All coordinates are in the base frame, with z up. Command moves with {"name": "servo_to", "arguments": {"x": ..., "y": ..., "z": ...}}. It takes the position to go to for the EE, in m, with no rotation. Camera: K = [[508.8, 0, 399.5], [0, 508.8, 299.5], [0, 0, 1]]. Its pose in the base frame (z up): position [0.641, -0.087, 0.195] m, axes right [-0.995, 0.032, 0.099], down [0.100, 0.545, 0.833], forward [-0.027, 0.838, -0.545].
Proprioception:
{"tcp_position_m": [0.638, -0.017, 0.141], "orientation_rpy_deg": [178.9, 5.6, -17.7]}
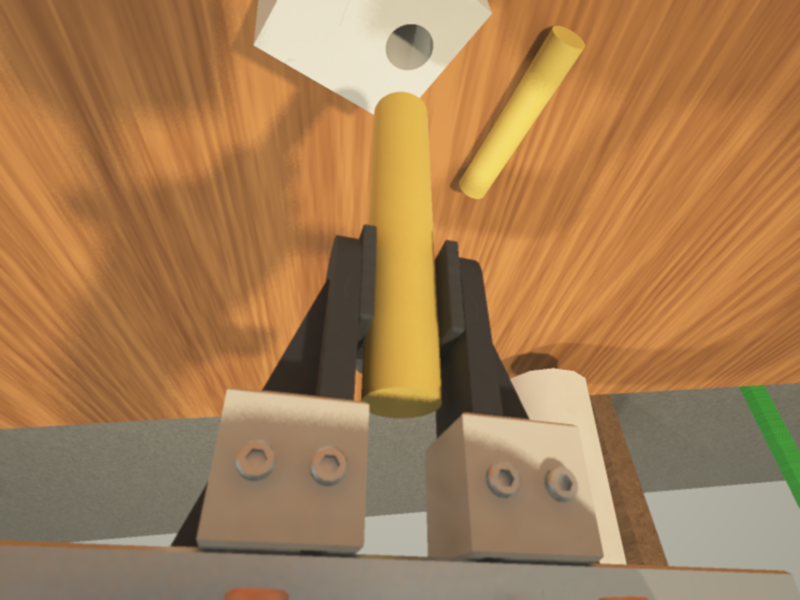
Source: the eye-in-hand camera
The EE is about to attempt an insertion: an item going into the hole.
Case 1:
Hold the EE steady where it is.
{"name": "servo_to", "arguments": {"x": 0.638, "y": -0.017, "z": 0.141}}
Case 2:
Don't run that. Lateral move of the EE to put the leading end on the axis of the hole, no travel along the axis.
{"name": "servo_to", "arguments": {"x": 0.633, "y": -0.015, "z": 0.141}}
